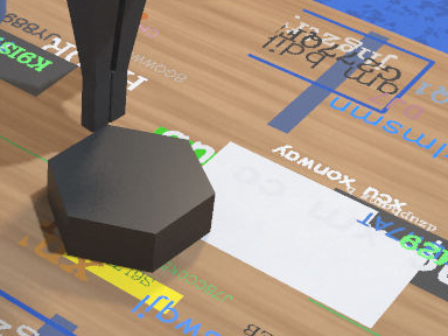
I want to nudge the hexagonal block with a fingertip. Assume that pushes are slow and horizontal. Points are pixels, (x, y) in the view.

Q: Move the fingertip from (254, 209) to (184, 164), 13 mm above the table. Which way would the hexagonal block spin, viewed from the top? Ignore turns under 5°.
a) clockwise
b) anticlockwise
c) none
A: b
